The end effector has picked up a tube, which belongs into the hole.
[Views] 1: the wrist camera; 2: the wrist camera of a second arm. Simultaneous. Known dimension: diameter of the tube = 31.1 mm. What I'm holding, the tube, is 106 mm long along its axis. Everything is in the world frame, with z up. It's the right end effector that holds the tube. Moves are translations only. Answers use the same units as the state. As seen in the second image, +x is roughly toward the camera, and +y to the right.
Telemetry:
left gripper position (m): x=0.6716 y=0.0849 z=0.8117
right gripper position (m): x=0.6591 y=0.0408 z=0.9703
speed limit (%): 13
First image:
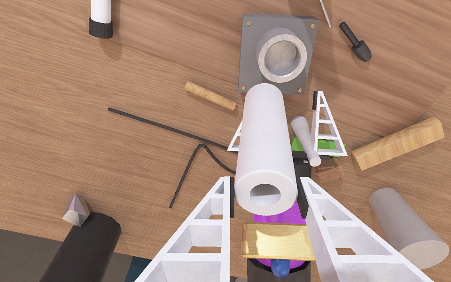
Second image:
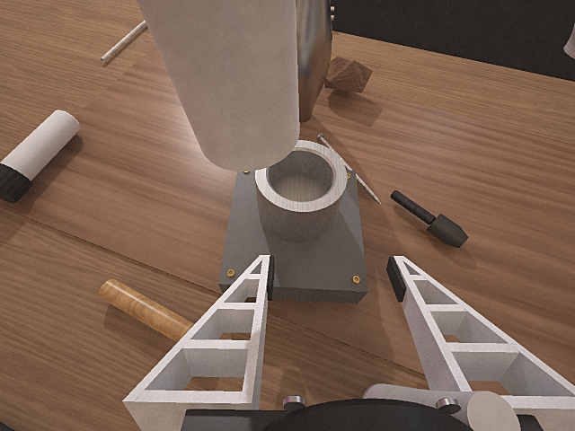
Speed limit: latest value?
13%
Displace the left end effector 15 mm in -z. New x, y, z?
x=0.6716 y=0.0849 z=0.7967
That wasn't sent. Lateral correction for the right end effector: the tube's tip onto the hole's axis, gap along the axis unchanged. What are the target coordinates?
x=0.6373 y=0.0597 z=0.9703
